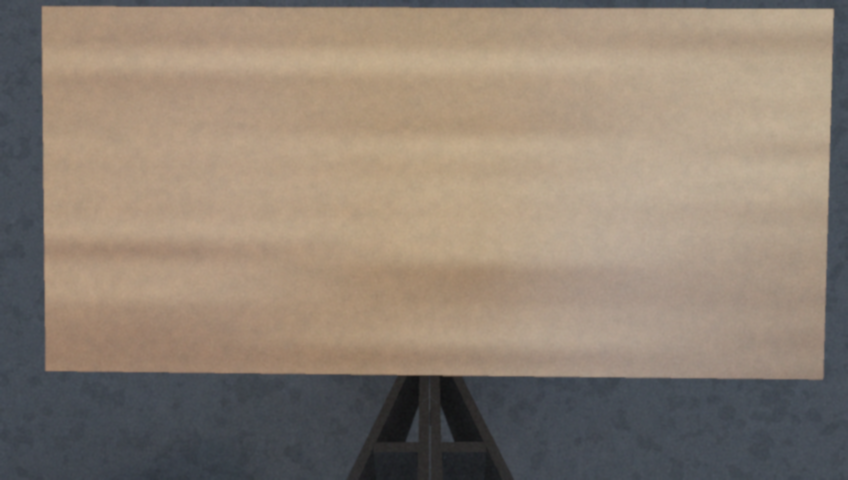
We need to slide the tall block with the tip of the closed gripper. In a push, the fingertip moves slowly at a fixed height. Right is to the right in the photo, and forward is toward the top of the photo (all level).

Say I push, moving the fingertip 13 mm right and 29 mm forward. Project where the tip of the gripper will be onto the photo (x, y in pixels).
(490, 240)

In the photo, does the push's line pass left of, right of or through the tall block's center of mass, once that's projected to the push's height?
Right of it

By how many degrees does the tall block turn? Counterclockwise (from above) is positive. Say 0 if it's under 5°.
27

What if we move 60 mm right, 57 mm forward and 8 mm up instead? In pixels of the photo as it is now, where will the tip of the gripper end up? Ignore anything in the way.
(725, 102)
